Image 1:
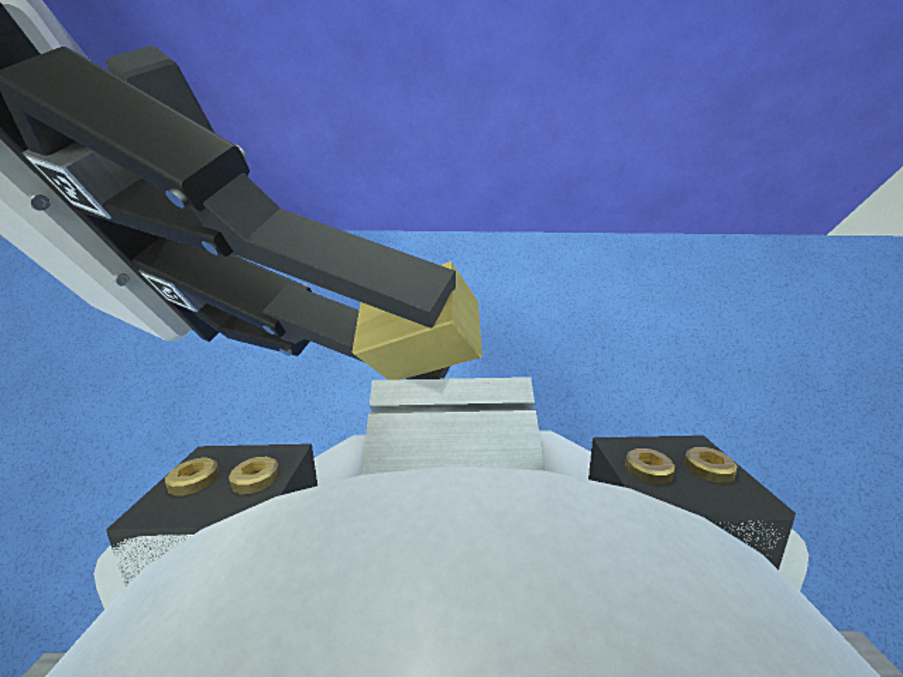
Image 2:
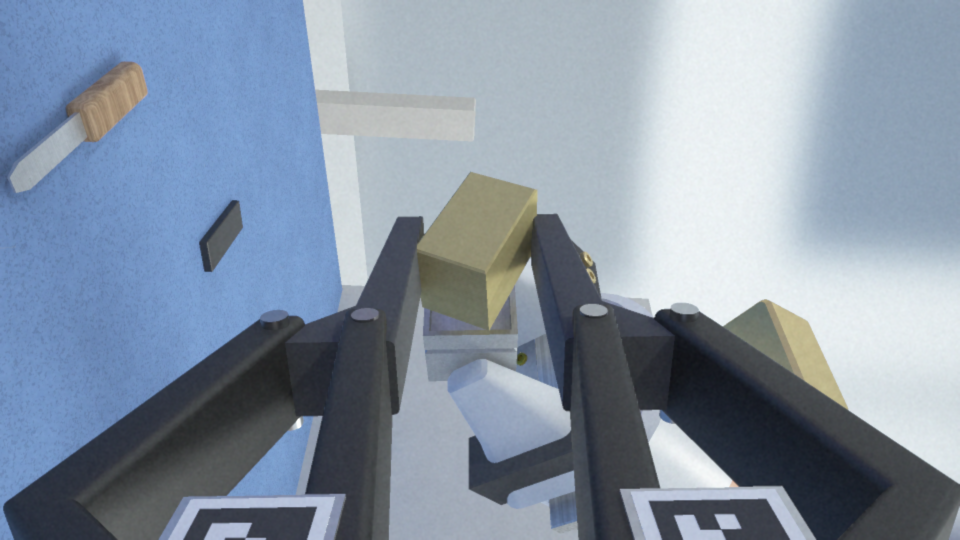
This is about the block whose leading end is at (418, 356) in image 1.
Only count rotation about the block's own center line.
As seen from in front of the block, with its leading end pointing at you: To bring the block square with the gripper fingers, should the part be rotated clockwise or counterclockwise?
Clockwise

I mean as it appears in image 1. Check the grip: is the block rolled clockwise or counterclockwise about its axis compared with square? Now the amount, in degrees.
26° counterclockwise

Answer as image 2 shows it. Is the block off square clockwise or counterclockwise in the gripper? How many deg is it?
26° clockwise

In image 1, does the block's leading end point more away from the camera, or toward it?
Toward

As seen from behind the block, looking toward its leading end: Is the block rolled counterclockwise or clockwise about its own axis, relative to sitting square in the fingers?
Clockwise

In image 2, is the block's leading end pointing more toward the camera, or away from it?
Away
